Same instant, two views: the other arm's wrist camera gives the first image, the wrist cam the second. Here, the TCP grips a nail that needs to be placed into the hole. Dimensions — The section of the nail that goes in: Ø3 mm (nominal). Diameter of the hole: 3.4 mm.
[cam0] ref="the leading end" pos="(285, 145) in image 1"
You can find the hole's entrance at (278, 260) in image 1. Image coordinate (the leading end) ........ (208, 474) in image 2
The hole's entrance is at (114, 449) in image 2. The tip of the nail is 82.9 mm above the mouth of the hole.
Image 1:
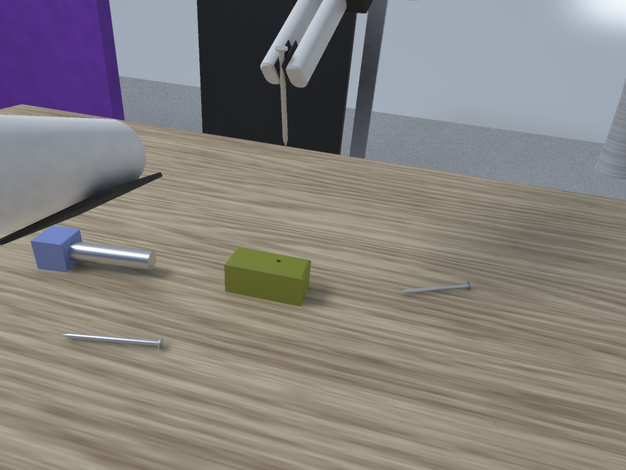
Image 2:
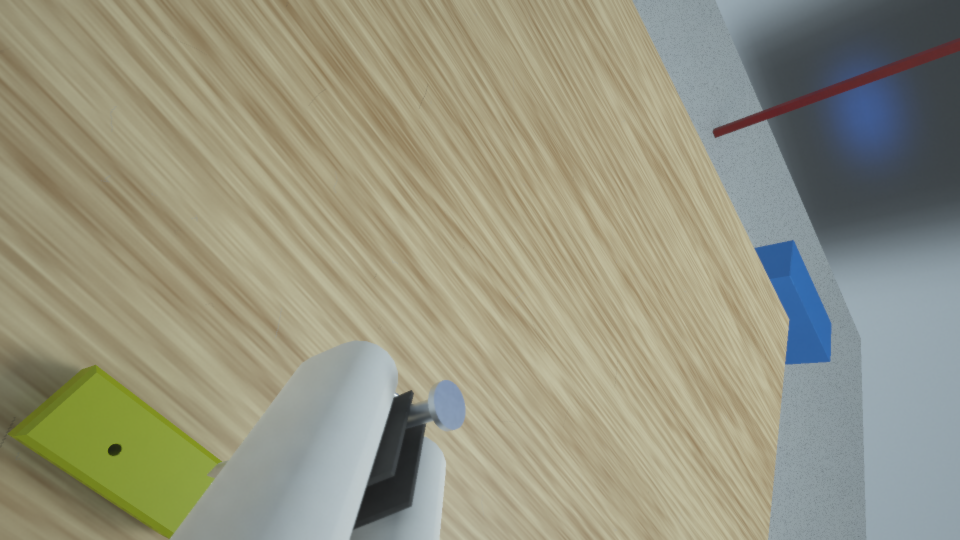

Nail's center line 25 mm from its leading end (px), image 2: (292, 450)
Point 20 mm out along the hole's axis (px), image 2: (131, 453)
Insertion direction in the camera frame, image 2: [-0.71, 0.20, 0.68]

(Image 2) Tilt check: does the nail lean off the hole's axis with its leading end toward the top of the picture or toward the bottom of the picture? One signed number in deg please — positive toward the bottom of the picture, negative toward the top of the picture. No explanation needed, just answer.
12

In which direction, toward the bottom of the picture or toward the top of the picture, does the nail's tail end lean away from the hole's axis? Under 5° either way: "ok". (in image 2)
Up

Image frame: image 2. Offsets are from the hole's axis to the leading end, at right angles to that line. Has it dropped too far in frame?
Yes
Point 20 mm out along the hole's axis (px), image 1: (280, 236)
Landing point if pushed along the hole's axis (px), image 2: (110, 452)

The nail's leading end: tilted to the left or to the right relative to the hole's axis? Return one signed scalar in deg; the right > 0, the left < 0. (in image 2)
-10

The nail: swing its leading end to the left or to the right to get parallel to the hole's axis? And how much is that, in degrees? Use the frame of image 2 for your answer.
10° right
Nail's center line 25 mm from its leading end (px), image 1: (284, 107)

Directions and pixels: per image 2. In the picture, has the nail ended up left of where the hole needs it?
Yes
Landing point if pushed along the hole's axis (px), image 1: (279, 260)
